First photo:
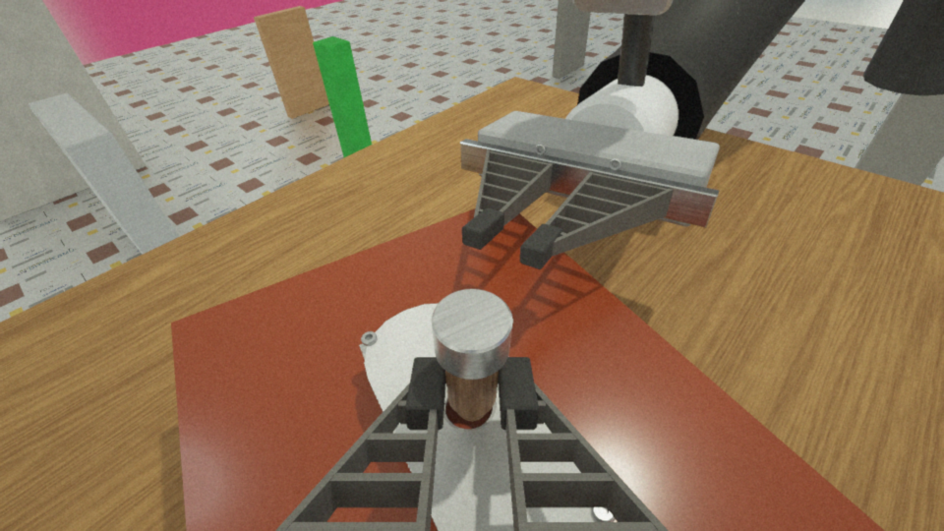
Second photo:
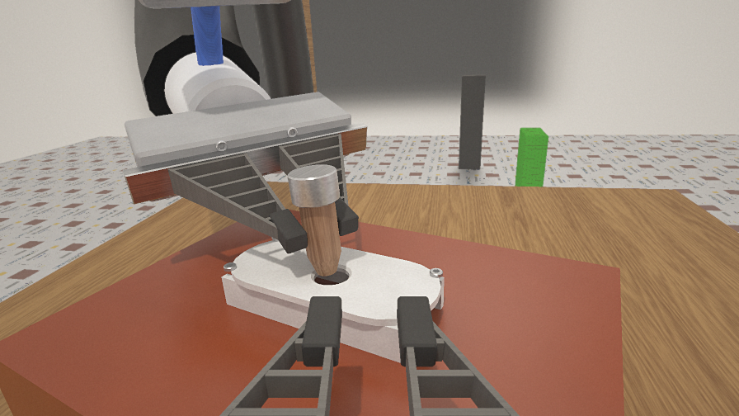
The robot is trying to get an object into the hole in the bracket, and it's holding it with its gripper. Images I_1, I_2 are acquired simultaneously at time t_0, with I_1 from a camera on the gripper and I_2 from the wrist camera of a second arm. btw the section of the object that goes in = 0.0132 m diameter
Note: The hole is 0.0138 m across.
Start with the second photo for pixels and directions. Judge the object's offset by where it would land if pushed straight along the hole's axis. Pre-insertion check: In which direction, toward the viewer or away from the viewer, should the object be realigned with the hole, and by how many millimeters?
Toward the viewer, 1 mm

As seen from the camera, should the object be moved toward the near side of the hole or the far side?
near

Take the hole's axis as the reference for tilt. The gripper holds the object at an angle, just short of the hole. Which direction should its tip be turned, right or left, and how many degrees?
Left, 3 degrees

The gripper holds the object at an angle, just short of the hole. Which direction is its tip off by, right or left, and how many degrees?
Right, 3 degrees

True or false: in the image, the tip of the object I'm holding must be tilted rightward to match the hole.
False

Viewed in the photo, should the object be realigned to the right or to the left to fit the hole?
Right

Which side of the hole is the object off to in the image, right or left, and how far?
Left, 2 mm
